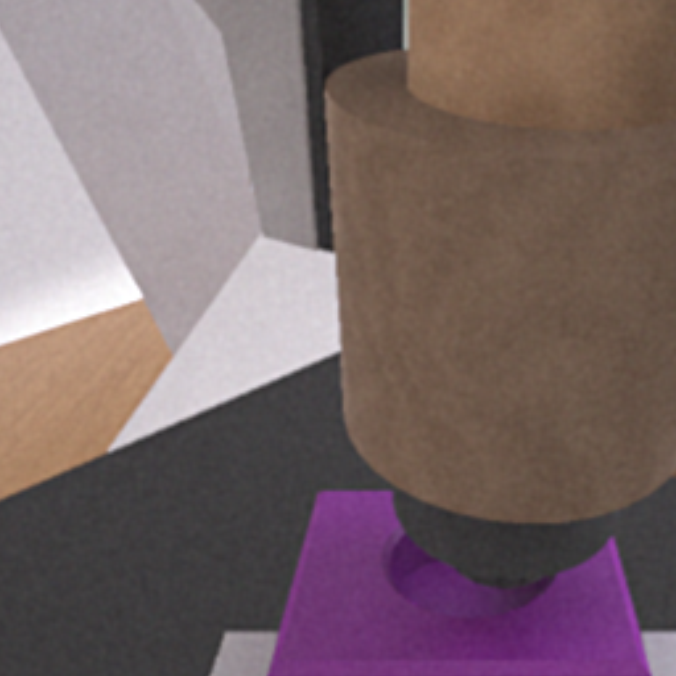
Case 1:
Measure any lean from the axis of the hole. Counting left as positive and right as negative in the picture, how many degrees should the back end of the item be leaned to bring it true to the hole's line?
3°

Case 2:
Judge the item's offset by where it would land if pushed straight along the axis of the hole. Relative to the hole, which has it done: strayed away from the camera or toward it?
toward

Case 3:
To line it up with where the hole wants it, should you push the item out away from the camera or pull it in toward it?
Push out

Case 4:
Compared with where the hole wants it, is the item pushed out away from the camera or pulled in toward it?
Pulled in

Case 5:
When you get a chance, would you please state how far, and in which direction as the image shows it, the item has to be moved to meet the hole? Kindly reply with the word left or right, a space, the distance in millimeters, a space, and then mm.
left 3.6 mm

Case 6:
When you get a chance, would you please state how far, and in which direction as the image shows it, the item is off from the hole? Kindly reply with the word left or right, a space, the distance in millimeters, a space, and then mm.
right 3.6 mm

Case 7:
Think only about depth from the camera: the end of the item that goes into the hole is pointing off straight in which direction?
Away from the camera

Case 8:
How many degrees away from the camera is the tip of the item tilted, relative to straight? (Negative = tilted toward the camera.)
7°
